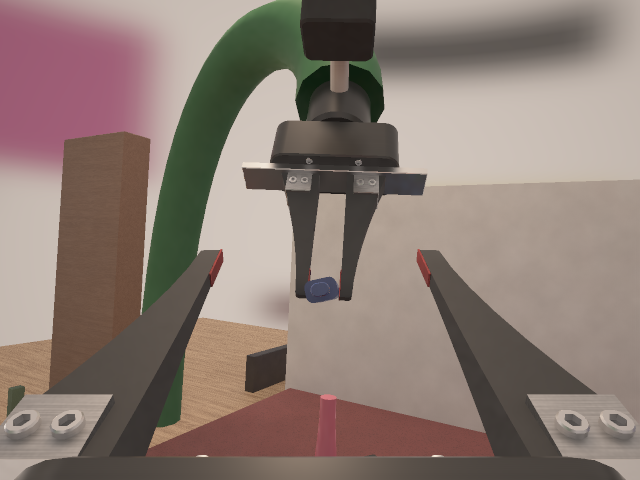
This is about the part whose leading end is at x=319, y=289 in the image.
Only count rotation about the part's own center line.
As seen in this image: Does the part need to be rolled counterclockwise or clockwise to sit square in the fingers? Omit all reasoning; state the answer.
clockwise
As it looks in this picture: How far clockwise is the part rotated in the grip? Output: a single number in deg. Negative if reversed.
-15
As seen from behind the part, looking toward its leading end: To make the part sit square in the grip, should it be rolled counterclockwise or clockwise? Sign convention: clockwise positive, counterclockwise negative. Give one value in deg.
-15
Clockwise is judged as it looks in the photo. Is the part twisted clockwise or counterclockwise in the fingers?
counterclockwise
